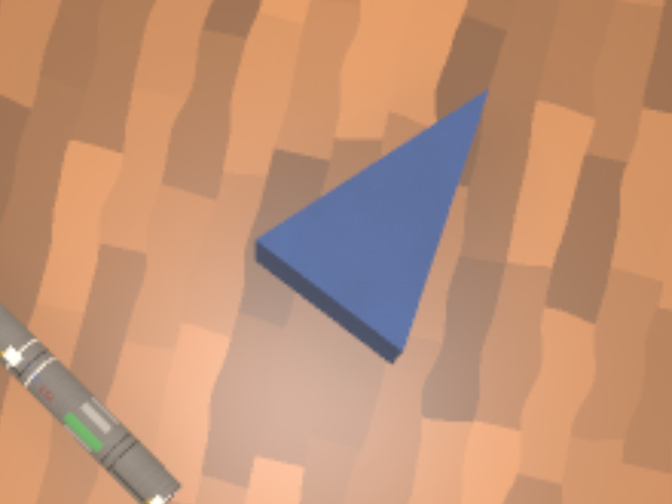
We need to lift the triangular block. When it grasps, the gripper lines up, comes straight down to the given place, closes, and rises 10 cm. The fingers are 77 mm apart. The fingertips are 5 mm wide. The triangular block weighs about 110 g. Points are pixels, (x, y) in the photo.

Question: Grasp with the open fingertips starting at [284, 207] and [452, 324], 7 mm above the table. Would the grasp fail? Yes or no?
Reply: No
